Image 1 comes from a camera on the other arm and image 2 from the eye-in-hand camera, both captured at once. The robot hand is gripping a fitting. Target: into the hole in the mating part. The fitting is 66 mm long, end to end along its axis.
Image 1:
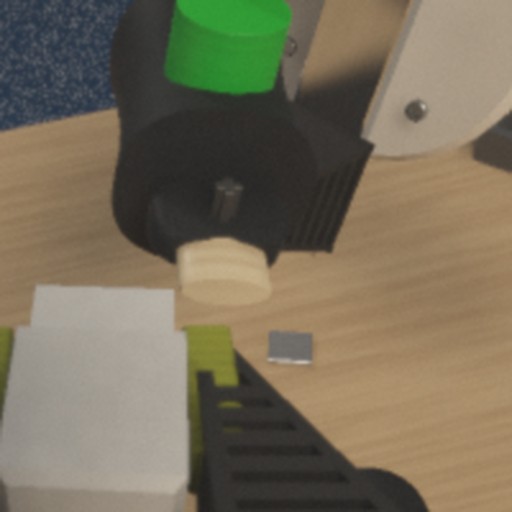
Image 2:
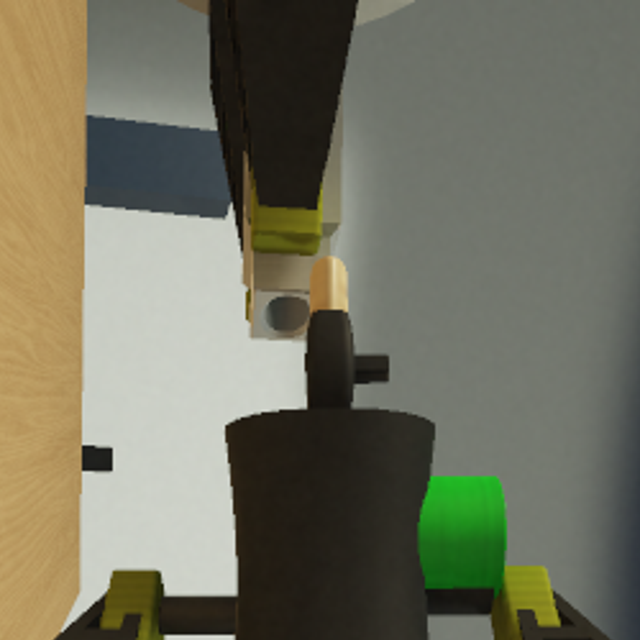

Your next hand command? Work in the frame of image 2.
Tilt the fitting's back end 3° nearer to the camera, pivoting on its tip. Twist it 6° clockwise, as seen from its back end. Shift the fitting 6 mm to the left and 17 mm further from the camera. Then push it straight in.
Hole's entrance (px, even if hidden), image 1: (104, 315)
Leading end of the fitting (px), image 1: (225, 292)
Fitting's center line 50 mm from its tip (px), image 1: (200, 104)
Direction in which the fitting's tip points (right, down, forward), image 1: [-0.03, 0.75, -0.66]
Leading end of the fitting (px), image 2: (328, 274)
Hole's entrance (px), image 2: (287, 318)
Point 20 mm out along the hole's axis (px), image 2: (284, 435)
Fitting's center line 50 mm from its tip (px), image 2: (331, 613)
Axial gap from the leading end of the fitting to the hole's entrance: 1 mm
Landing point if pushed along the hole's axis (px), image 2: (328, 271)
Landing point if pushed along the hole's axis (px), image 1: (225, 294)
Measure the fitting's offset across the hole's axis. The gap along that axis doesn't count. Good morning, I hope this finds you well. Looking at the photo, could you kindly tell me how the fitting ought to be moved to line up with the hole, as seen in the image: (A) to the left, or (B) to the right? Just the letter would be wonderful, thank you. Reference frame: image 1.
A
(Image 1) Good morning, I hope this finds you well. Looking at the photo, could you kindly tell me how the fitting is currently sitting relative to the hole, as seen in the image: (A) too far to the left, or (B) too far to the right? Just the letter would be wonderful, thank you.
B
